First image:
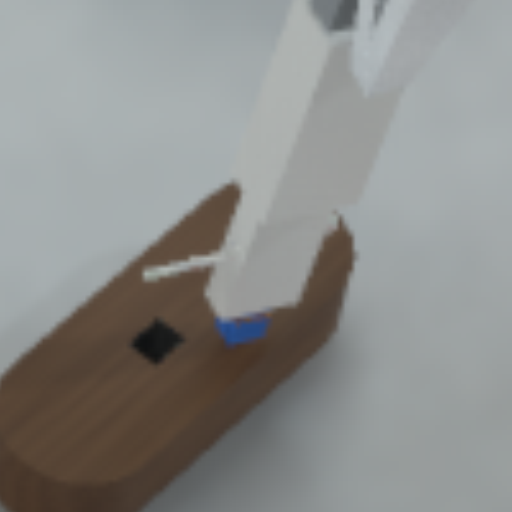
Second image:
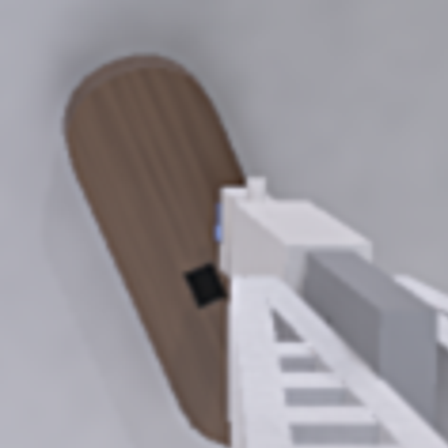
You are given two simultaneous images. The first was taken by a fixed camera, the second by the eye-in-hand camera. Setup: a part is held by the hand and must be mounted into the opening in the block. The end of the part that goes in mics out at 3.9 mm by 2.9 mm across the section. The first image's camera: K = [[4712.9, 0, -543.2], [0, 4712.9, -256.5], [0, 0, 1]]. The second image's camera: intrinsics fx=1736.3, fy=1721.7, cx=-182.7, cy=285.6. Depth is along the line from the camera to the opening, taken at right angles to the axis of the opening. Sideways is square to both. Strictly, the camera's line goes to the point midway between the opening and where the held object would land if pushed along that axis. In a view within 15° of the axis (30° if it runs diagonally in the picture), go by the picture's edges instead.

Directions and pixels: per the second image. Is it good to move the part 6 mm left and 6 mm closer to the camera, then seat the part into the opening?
Not yet. That move goes the wrong way. Swing the part's tail end 4 degrees left and 5 degrees farther from the camera, pivoting on its tip. Turn it 24 degrees counterclockwise, as seen from its tail end. Shift the part 6 mm left and 6 mm farther from the camera. Then slide it straight in.
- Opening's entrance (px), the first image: (156, 341)
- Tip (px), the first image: (238, 331)
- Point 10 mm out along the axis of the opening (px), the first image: (169, 281)
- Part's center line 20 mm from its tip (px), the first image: (287, 205)
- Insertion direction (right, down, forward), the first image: [-0.02, 0.69, 0.73]
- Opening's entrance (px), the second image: (205, 285)
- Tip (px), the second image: (230, 220)
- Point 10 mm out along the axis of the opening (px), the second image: (217, 312)
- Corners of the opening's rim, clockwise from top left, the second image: (183, 274), (212, 262), (227, 296), (198, 308)
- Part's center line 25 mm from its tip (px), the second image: (272, 258)
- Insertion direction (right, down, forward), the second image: [0.08, -0.29, 0.95]
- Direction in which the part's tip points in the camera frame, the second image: [0.07, -0.18, 0.98]
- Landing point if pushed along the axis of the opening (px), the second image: (229, 218)
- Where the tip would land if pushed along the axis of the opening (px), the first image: (237, 337)

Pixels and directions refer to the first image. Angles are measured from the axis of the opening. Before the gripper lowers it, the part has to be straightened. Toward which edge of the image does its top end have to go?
Left

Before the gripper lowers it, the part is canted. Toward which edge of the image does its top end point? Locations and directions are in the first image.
Right
